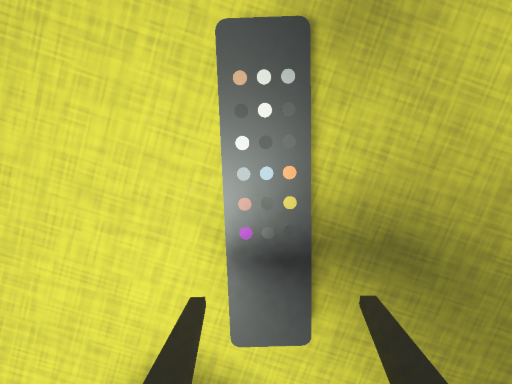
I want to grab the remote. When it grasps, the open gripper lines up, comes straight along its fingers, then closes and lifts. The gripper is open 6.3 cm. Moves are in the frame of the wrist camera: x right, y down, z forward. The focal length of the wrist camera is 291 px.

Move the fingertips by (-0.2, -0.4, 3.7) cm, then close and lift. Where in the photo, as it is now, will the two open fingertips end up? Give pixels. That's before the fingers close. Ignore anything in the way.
(214, 267) and (331, 266)

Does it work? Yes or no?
No
